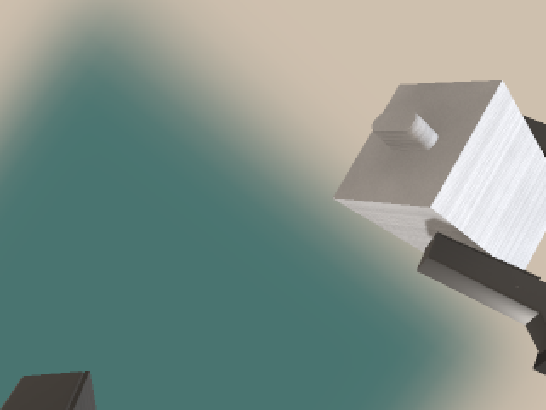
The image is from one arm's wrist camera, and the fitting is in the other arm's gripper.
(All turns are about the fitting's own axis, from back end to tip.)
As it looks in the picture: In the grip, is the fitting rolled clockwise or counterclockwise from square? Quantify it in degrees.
11° clockwise
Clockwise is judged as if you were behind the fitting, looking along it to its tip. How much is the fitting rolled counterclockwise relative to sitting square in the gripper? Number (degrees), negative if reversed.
11
